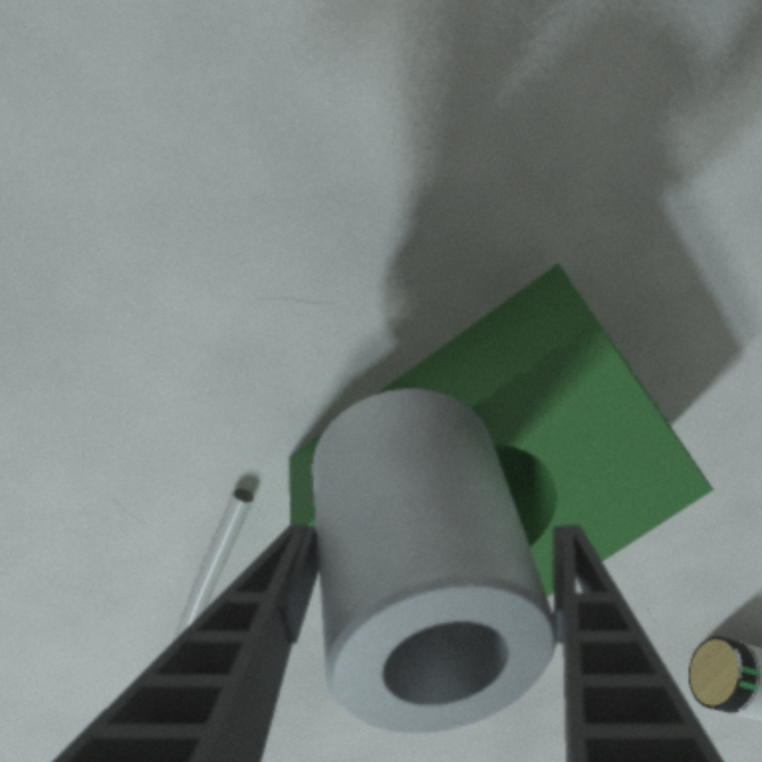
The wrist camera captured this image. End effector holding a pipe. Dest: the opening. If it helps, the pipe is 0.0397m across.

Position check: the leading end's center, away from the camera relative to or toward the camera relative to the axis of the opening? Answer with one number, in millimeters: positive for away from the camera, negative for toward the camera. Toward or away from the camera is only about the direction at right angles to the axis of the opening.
-21

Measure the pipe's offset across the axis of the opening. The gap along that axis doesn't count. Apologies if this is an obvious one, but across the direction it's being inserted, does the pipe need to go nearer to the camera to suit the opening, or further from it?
further

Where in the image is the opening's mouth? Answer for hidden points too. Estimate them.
(477, 511)

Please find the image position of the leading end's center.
(405, 464)

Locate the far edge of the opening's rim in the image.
(490, 567)

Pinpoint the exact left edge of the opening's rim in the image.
(396, 532)

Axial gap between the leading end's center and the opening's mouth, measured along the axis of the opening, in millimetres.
2 mm

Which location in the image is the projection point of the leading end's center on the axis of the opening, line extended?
(479, 516)

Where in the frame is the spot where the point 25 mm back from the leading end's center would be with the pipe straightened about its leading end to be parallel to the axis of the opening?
(420, 540)

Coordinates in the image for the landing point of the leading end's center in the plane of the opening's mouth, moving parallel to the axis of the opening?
(404, 459)
